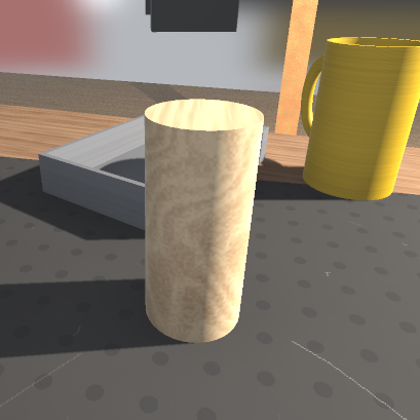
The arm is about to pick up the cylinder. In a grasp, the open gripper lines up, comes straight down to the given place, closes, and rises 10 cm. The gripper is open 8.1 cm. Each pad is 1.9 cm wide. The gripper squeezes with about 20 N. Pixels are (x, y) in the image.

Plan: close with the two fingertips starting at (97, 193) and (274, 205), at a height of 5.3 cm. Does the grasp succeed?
Yes
